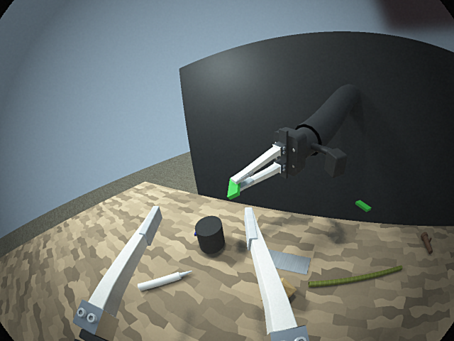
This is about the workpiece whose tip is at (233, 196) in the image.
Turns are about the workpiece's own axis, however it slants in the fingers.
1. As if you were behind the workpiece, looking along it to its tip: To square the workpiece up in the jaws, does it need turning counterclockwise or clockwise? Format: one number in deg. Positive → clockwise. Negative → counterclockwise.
-27
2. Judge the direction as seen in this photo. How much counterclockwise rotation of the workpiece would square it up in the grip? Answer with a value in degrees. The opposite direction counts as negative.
-27
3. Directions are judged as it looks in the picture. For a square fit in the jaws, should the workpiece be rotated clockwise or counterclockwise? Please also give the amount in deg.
27° clockwise
